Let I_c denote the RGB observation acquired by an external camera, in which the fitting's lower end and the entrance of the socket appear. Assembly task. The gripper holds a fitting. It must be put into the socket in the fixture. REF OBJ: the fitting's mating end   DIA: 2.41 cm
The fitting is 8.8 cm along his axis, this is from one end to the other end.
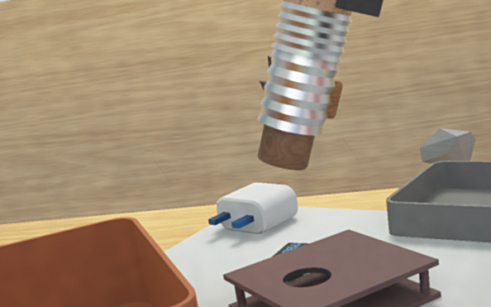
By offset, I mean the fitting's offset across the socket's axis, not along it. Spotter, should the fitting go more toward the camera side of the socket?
No

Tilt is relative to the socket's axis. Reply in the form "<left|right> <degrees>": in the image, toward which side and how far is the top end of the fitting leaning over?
right 20.3

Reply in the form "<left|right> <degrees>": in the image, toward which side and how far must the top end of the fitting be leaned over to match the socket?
left 20.3

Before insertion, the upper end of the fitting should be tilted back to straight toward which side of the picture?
Left

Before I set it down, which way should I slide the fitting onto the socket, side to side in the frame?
Right

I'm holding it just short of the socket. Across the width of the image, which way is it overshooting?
To the left.
